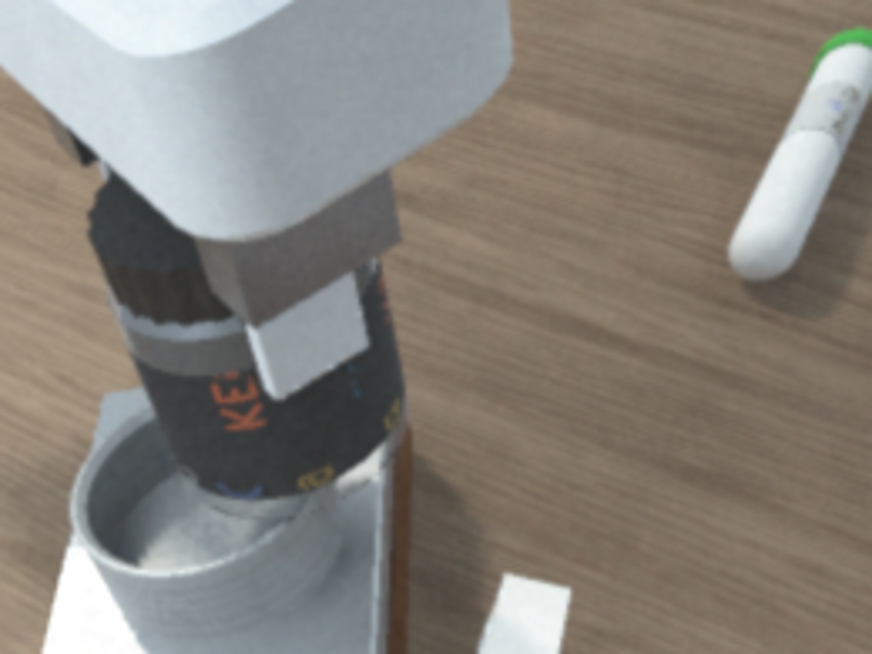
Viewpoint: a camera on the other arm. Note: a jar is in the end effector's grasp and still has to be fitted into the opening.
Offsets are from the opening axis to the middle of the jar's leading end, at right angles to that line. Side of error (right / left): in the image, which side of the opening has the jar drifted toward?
Right
